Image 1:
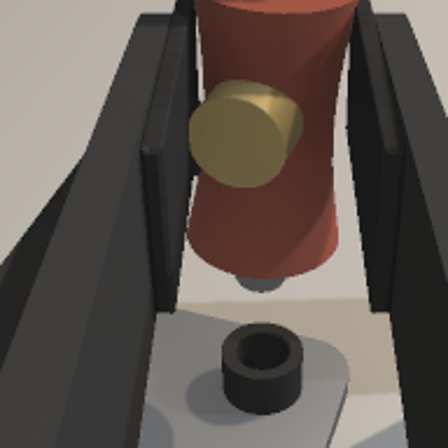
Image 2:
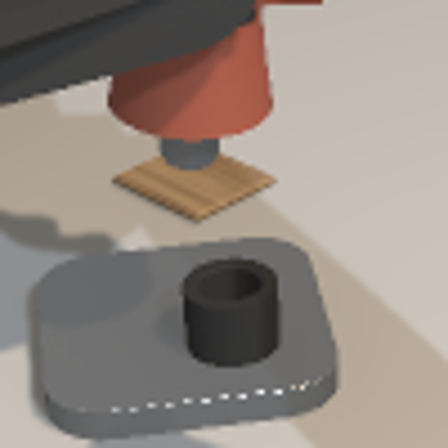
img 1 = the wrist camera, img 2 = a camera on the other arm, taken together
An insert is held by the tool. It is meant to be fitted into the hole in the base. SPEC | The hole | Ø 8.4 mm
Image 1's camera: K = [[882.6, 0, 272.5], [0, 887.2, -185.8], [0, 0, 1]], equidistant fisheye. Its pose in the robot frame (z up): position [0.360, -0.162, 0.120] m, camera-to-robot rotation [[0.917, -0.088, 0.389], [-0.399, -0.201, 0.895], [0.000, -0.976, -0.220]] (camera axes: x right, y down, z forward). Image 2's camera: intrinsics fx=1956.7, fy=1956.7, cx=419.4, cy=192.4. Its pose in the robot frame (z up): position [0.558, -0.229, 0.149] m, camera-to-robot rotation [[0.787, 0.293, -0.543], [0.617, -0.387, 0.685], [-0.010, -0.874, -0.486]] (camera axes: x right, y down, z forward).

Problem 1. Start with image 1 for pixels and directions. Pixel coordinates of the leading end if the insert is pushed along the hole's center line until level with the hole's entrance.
[261, 369]
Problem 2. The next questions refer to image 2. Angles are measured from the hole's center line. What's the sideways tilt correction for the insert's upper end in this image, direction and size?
Left, 5°
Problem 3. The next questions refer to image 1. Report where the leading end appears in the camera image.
[260, 278]
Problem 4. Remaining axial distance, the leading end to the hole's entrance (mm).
20.2 mm
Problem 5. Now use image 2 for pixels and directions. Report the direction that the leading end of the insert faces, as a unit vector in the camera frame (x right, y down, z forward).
[-0.07, 0.87, 0.49]
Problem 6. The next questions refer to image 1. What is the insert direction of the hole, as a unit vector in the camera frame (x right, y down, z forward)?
[0.00, 0.98, 0.22]
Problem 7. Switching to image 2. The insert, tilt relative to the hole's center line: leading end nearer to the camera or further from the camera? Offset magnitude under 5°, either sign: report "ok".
ok
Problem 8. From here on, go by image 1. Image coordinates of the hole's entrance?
[262, 350]
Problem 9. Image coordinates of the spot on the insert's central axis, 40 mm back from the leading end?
[274, 24]
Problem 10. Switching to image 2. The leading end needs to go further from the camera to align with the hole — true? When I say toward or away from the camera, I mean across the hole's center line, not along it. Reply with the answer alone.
Yes
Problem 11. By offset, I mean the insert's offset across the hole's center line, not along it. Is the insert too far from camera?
No
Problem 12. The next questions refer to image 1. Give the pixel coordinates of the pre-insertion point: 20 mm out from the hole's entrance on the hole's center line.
[261, 259]
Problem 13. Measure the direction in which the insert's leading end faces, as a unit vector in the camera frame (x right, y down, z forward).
[-0.05, 0.99, 0.15]
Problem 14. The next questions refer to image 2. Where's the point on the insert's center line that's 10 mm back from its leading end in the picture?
[190, 89]
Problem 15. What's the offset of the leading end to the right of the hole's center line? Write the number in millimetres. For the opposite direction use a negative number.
-4.1
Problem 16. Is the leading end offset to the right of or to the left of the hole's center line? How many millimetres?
Left, 4.1 mm
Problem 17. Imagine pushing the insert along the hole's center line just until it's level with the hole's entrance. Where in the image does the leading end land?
[199, 291]
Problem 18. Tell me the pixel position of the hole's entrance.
[229, 283]
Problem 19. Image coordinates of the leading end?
[189, 158]
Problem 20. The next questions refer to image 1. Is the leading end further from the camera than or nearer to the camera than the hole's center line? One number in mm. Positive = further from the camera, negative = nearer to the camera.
-4.3
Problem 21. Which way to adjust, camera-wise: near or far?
Far.
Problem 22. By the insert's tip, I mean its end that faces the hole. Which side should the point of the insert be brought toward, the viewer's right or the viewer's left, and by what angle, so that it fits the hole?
The viewer's right, 3°
